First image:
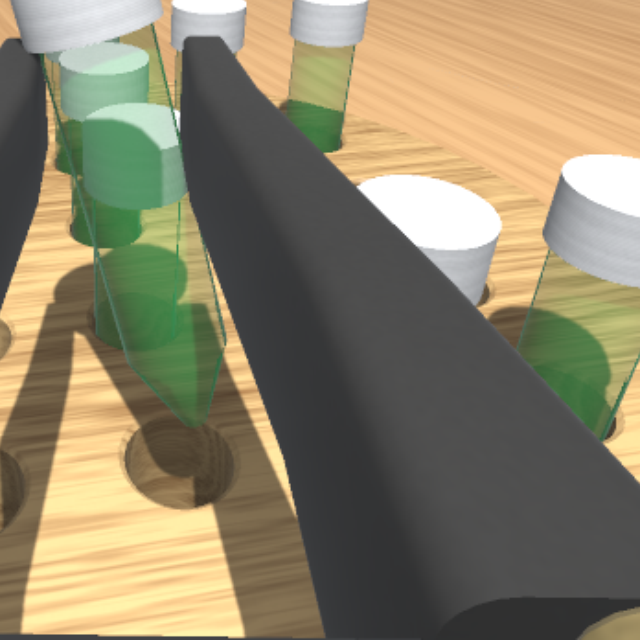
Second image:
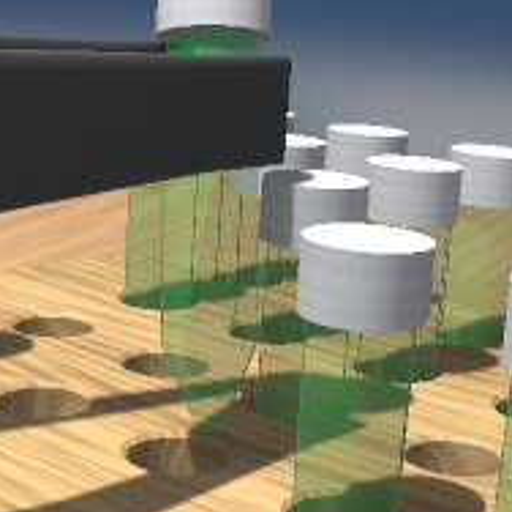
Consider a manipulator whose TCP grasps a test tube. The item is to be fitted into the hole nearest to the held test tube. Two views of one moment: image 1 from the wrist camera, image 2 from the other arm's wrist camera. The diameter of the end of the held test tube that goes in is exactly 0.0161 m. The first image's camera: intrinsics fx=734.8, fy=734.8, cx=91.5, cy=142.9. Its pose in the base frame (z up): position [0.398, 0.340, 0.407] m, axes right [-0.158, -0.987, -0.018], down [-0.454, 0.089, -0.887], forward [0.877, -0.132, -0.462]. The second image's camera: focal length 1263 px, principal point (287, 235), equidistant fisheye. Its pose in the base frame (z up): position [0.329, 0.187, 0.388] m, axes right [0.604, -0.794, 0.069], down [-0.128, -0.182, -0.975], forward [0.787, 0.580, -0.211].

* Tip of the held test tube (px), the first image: (194, 418)
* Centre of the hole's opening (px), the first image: (179, 455)
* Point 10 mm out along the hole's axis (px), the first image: (181, 410)
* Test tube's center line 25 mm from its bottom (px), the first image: (160, 287)
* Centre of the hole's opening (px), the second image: (178, 451)
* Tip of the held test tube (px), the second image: (208, 430)
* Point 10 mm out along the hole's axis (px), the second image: (181, 395)
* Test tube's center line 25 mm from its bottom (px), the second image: (209, 279)
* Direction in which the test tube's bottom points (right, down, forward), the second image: [-0.01, 1.00, -0.06]
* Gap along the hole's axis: 0.0039 m
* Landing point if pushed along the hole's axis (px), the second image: (207, 452)
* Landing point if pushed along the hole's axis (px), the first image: (193, 435)

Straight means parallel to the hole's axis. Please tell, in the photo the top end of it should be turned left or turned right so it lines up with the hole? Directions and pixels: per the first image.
right

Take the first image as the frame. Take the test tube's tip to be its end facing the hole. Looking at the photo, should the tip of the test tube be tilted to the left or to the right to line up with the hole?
To the left.

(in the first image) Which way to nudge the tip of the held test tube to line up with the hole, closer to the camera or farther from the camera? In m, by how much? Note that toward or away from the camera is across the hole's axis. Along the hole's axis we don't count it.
0.0043 m closer

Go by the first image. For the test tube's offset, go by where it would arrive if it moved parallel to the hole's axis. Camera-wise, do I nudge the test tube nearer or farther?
nearer

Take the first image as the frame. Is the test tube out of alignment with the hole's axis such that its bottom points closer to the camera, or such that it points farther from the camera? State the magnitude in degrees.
6 degrees closer

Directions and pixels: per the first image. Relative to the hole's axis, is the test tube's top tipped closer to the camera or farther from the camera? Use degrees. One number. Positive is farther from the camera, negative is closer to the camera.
6

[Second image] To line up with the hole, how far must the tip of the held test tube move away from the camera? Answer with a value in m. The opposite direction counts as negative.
-0.0004
